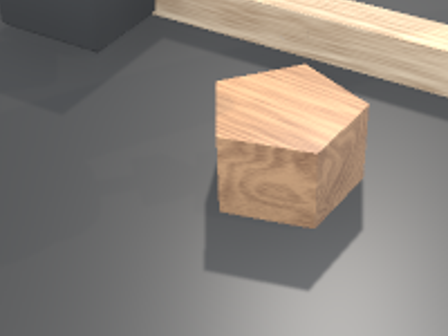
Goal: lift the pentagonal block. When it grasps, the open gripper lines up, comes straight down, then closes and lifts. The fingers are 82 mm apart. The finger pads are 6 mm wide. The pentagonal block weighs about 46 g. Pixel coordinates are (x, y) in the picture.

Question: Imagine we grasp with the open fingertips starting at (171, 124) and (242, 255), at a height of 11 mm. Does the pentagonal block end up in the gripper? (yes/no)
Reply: no
